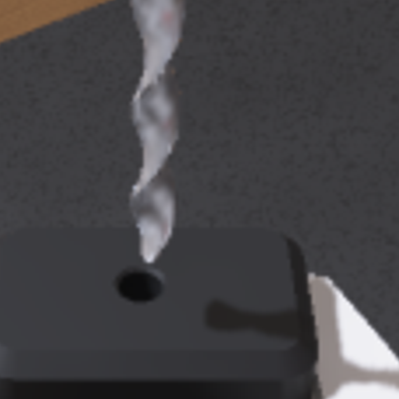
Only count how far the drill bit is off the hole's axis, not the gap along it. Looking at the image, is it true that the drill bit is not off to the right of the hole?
No
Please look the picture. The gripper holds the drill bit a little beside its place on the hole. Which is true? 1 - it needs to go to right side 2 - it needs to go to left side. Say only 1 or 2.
2
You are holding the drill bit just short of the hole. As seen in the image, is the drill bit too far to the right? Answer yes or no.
Yes
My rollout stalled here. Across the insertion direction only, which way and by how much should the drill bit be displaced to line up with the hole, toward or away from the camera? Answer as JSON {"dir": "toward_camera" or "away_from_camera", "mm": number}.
{"dir": "away_from_camera", "mm": 3.8}
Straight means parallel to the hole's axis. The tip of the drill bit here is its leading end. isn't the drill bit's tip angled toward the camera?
no
